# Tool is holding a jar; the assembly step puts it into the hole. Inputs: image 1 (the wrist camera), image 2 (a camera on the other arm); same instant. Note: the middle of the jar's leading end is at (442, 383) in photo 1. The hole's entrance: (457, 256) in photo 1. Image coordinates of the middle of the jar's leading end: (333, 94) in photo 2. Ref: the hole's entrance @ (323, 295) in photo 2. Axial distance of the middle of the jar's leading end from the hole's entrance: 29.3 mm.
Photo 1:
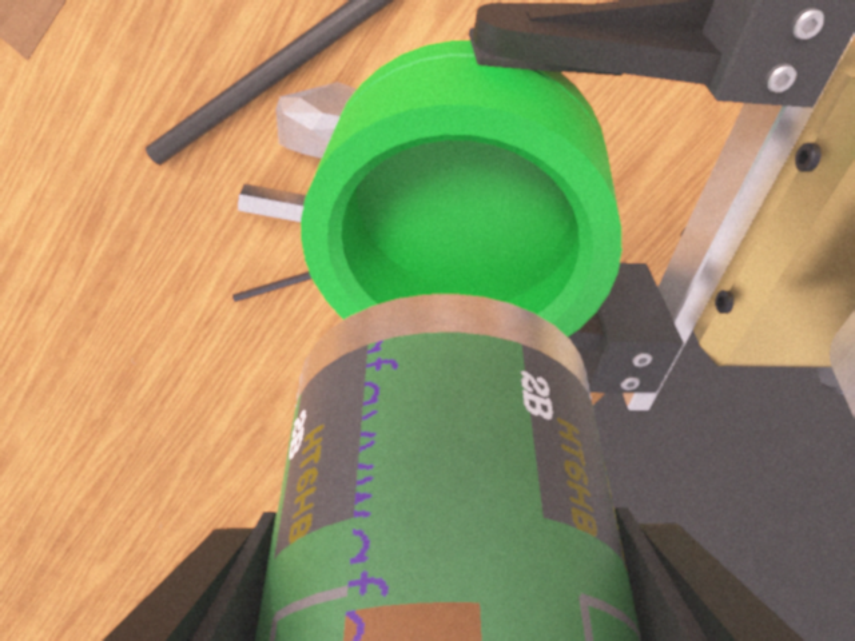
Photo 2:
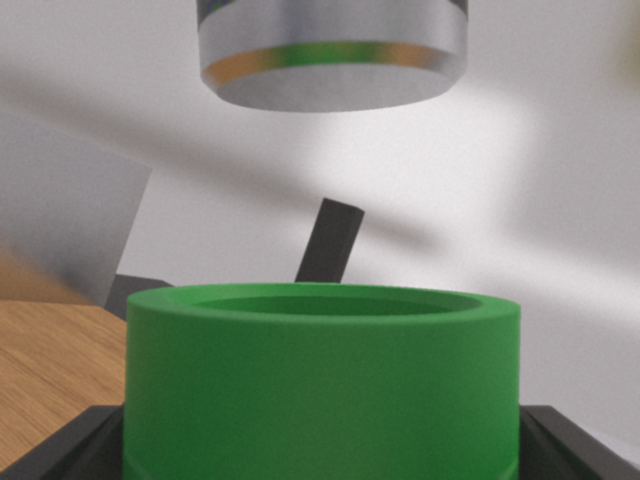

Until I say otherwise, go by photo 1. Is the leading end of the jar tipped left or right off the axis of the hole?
Left
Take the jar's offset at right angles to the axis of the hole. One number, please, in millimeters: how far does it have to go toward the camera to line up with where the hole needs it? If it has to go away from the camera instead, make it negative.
-0.8 mm
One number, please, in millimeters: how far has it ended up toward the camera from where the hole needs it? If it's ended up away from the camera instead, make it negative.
+0.8 mm
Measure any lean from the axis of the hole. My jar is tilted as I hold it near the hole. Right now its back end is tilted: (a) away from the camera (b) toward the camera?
a
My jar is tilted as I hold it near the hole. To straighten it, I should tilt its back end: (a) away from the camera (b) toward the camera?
b
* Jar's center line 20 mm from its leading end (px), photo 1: (444, 522)
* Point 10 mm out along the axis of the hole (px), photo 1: (453, 295)
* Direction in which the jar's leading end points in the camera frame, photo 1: [0.00, -0.73, 0.68]
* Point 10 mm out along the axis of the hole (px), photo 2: (325, 226)
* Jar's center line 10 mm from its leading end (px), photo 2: (331, 22)
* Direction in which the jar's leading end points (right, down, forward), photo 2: [0.03, 0.99, 0.10]
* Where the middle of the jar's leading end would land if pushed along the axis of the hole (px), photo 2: (329, 295)
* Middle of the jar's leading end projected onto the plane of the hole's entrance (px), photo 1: (457, 252)
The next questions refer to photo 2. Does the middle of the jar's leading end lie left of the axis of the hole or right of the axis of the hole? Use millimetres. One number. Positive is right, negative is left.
+0.8
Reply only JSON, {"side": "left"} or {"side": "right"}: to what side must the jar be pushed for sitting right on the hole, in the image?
{"side": "left"}
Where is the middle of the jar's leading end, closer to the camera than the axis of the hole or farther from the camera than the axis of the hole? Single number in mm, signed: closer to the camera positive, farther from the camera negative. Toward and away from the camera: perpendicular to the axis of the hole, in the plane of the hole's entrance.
-0.1
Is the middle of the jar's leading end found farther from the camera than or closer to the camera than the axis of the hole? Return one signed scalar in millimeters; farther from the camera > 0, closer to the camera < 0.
+0.1
